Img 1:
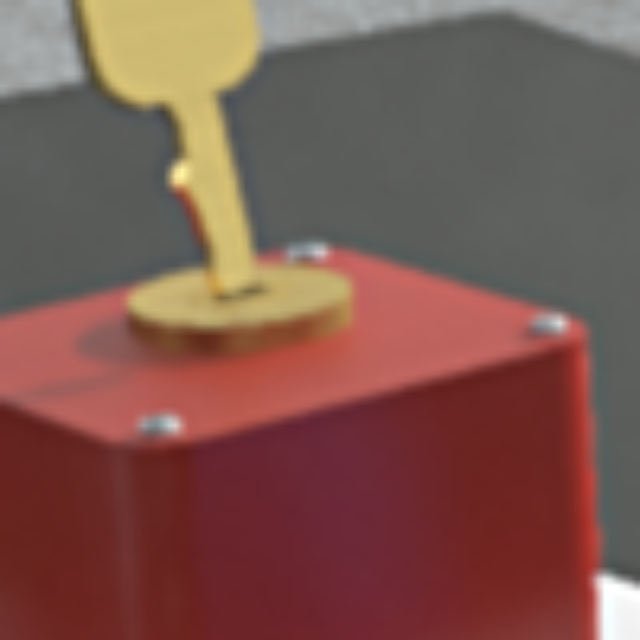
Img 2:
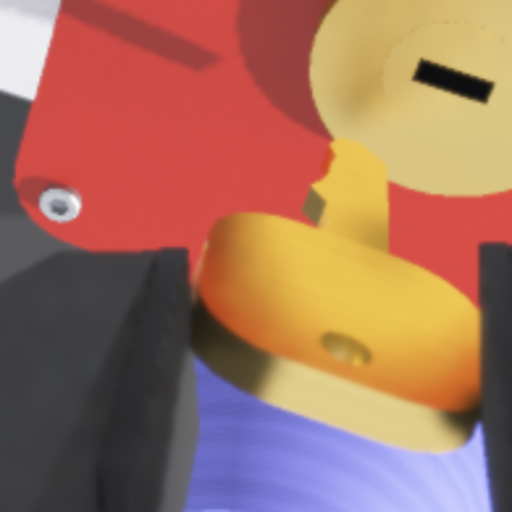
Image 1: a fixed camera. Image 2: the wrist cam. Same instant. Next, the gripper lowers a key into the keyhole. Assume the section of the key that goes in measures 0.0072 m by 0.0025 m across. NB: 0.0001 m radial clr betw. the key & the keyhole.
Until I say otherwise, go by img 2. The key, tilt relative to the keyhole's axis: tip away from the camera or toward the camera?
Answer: away

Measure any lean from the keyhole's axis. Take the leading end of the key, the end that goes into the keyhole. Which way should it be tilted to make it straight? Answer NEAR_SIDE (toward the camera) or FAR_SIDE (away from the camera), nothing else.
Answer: NEAR_SIDE
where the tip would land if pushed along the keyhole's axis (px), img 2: (349, 131)
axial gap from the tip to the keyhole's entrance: 3.3 mm
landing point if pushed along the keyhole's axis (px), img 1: (230, 320)

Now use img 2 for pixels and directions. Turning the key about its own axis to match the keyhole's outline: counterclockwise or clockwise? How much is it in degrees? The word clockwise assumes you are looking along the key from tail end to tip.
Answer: counterclockwise, 2°

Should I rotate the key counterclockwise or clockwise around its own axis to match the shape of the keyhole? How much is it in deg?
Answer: counterclockwise, 2°
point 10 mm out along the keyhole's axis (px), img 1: (233, 213)
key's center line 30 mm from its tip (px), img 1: (169, 43)
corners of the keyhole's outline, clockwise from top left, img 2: (420, 57), (496, 82), (486, 104), (410, 80)
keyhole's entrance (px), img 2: (453, 81)
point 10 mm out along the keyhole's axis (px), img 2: (448, 146)
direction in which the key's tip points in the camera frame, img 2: [0.06, -0.23, 0.97]
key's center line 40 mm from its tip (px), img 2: (337, 361)

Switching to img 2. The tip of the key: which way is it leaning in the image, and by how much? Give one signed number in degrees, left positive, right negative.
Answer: 3°

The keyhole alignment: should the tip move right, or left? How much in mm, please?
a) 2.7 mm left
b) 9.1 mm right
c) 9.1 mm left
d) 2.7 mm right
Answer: b

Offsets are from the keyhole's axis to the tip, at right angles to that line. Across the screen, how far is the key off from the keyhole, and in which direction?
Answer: 9.1 mm to the left
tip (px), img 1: (228, 293)
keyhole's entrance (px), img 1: (239, 294)
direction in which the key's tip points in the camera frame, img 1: [0.23, 0.97, 0.07]

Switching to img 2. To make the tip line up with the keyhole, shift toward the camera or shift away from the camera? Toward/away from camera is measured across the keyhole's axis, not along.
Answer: toward

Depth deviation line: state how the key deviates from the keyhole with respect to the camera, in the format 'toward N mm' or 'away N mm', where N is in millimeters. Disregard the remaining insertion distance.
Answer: away 7.4 mm

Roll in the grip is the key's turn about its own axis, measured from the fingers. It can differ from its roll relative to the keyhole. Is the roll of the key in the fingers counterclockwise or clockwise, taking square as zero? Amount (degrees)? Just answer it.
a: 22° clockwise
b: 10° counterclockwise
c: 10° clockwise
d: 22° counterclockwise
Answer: a
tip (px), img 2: (346, 152)

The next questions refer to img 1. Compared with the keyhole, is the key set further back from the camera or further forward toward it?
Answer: Further forward

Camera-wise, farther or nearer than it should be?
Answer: Nearer
